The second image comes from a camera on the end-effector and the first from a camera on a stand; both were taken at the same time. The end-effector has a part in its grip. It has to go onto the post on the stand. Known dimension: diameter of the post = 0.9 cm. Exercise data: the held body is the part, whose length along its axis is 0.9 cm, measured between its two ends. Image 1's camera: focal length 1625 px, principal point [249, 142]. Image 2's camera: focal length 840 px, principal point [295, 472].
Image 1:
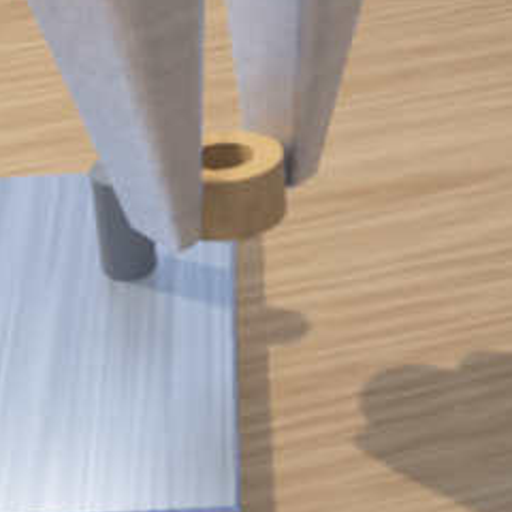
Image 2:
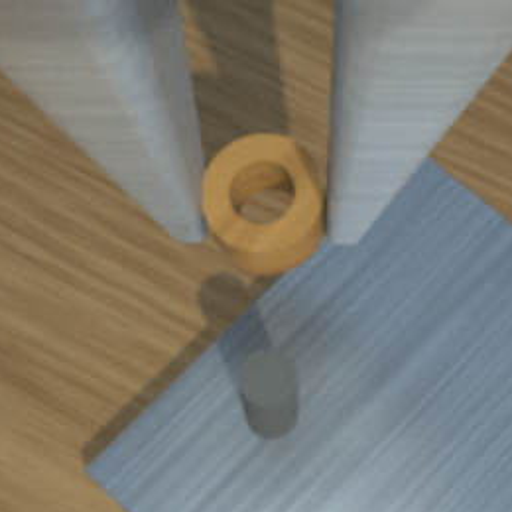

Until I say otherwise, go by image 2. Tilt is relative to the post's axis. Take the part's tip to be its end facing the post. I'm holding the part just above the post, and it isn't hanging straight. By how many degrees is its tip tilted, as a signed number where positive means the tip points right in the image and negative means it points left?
5°
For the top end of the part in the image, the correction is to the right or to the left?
right
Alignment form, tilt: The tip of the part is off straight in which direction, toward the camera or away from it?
The tip is off straight by 6° away from the camera.
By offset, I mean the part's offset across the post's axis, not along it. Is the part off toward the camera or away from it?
away
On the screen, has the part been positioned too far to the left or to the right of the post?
It has been positioned too far to the right.
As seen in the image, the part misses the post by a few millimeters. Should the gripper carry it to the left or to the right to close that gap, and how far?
To the left, 2.5 mm
